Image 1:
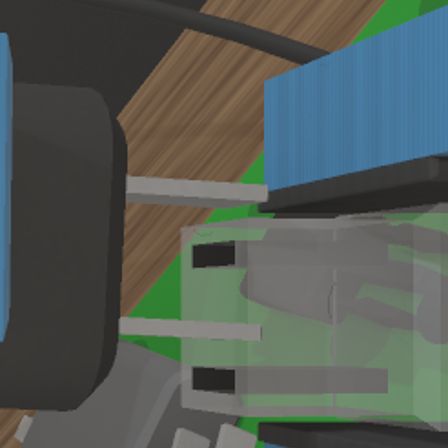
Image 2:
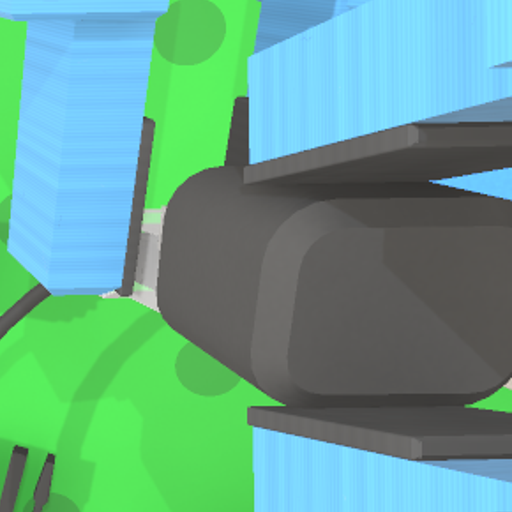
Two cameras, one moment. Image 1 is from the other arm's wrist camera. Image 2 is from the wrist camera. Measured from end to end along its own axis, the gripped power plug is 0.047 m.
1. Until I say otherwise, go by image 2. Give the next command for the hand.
Tilt the gripped power plug's back end 3.2 deg up in the image and 2.1 deg farther from the camera, pivoting on its leading end. Move the gripped power plug 5.8 mm down in the image and 7.2 mm farther from the camera. Then guide it straight in.
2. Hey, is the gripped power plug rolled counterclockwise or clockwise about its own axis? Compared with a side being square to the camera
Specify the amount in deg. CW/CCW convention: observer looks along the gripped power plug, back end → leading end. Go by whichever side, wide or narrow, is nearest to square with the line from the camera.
23.2 deg counterclockwise
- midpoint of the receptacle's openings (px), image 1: (212, 317)
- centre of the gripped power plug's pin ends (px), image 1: (247, 264)
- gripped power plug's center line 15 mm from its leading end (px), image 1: (93, 255)
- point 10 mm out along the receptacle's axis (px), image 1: (119, 317)
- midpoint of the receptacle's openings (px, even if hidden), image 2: (231, 276)
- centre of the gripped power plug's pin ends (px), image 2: (208, 226)
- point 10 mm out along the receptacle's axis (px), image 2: (267, 290)
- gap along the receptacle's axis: 1.5 mm
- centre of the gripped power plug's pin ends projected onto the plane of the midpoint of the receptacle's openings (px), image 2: (203, 224)
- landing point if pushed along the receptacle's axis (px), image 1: (262, 265)
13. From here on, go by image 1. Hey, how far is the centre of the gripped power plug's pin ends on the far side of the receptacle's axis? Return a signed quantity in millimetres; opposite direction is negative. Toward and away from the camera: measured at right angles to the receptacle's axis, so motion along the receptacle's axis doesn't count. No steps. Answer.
-7.7
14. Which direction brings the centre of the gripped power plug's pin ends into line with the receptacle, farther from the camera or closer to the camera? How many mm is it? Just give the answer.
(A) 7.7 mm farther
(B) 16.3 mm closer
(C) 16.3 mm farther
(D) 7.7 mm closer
A
